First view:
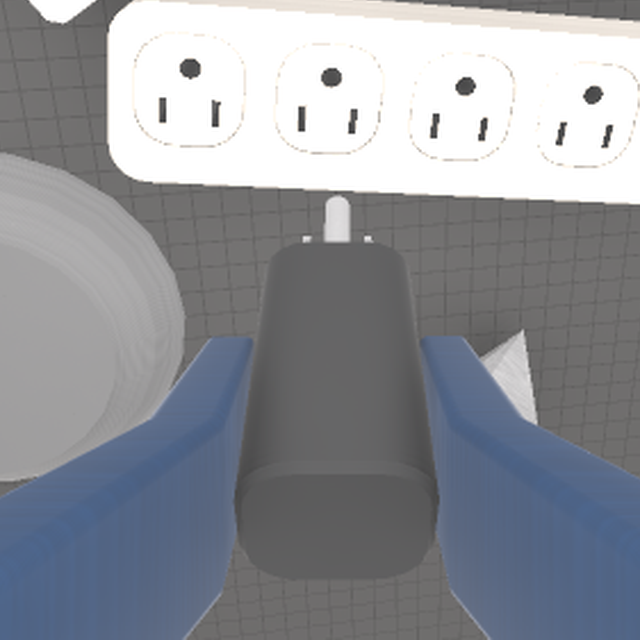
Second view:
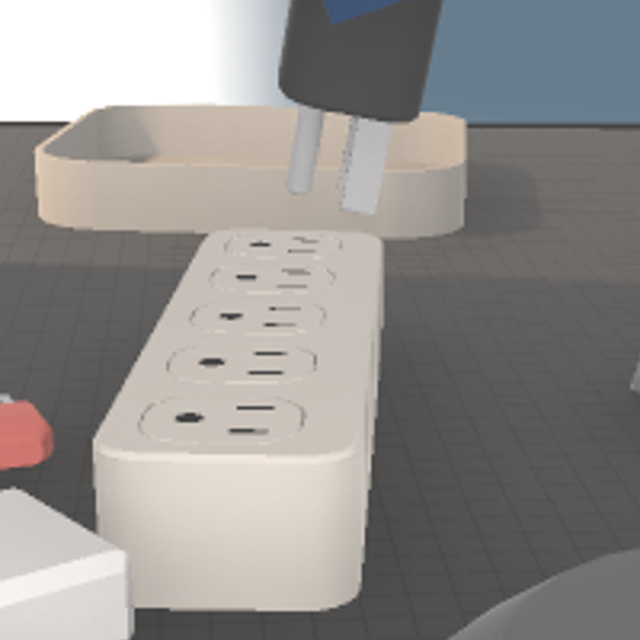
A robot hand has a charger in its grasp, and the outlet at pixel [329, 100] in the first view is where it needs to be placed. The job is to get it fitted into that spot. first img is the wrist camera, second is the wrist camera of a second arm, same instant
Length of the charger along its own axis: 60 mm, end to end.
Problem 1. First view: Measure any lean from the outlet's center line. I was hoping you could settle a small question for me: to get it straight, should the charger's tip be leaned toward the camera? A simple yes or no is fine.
No

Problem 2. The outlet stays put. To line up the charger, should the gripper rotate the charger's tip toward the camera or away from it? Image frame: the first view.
Rotate the tip 9° away from the camera.

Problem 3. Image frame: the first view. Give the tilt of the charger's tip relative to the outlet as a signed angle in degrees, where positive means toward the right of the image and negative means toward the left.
+7°

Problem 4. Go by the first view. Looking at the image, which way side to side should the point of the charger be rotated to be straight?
Left

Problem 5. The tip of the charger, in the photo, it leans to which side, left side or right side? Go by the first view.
right

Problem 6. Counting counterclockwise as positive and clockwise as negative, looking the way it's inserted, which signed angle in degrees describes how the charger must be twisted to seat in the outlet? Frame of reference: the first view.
-6°

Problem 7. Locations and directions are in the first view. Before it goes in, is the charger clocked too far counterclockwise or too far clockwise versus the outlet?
counterclockwise

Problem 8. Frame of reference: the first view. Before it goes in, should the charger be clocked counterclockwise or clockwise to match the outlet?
clockwise

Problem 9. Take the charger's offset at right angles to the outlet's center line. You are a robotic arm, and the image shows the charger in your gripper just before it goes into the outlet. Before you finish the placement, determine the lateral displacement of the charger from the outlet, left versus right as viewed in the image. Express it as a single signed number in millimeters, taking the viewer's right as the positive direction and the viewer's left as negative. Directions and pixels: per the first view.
-3.8 mm

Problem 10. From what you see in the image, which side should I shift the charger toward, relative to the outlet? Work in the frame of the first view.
The right

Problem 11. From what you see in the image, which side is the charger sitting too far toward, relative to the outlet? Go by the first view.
The left

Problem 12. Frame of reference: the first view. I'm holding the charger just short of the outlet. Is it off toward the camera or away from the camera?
It's off away from the camera.

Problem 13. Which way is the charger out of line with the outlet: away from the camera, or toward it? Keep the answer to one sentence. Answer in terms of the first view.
It is out of line away from the camera.
